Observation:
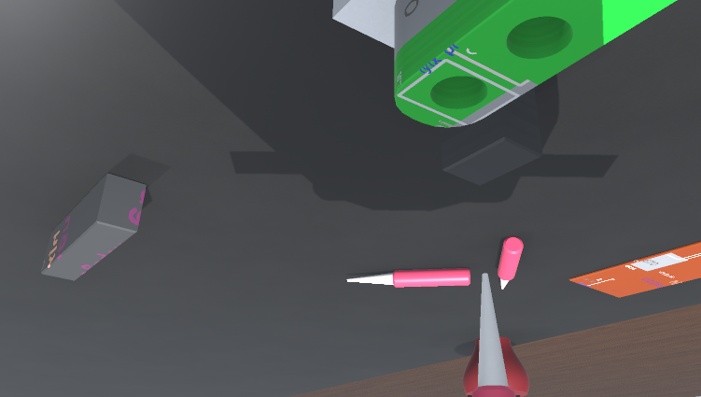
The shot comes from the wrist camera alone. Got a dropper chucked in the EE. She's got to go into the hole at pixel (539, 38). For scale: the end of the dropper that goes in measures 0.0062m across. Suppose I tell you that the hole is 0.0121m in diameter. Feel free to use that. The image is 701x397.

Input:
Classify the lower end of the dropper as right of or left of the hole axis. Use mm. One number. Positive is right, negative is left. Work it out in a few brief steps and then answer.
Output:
Tip at (485, 274), hole at (539, 38)
Gap along the axis ≈ 31.7 mm
Pushed straight in, it lands at (476, 150)
Its miss has a component of 72.0 px left
Scale that way ≈ 4.77 px/mm
Offset = 72.0 / 4.77 = 15.1 mm
Final answer: -15.1
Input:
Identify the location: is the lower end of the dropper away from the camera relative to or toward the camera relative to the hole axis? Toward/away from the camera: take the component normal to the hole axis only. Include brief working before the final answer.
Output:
Tip at (485, 274), hole at (539, 38)
Gap along the axis ≈ 31.7 mm
Pushed straight in, it lands at (476, 150)
Its miss has a component of 101.5 px away from the camera
Scale that way ≈ 2.59 px/mm
Offset = 101.5 / 2.59 = 39.2 mm
Final answer: away
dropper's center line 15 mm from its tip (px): (489, 342)
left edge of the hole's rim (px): (506, 43)
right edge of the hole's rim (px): (573, 33)
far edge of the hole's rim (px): (539, 58)
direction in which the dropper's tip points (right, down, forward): [0.02, -0.89, 0.46]
